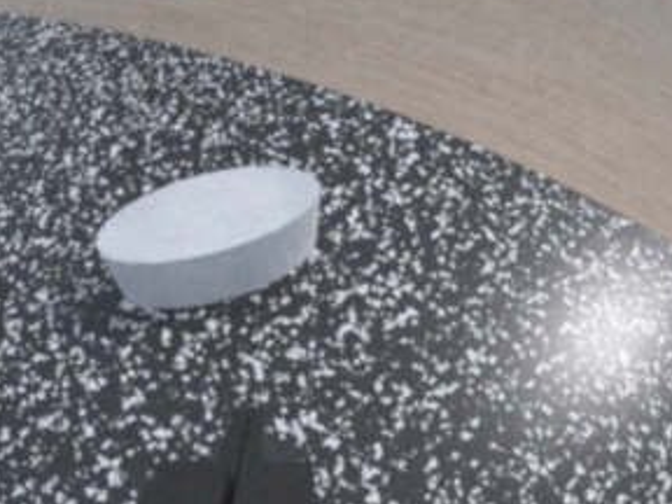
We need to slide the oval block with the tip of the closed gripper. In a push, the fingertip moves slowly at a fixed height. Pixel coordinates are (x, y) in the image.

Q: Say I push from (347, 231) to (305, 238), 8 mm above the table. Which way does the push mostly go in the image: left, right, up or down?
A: left

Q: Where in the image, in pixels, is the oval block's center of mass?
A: (213, 238)

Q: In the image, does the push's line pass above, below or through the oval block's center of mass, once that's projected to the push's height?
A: Through it

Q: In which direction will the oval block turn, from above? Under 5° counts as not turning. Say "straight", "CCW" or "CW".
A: straight
